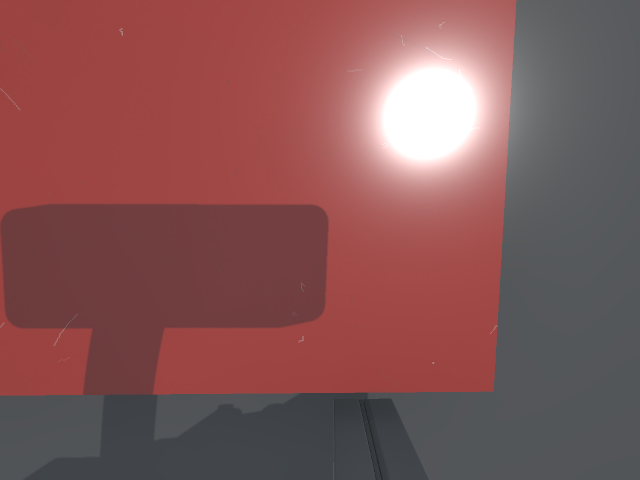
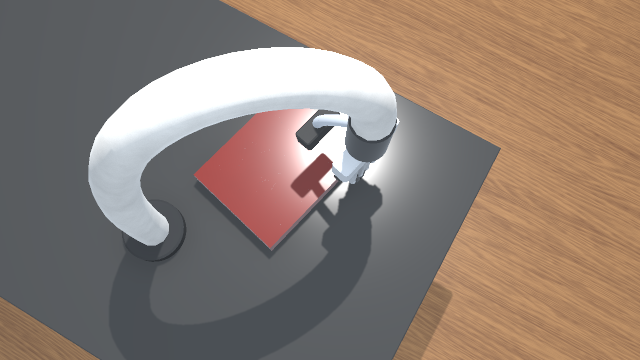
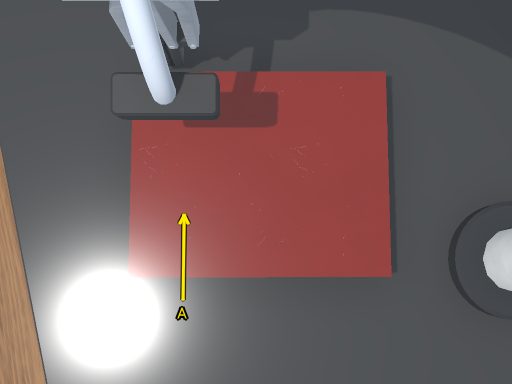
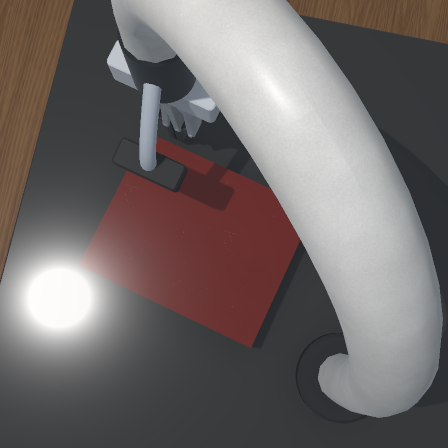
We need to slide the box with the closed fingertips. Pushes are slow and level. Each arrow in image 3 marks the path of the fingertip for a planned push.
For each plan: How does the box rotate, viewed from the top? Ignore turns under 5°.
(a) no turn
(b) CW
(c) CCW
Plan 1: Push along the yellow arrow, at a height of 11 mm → b
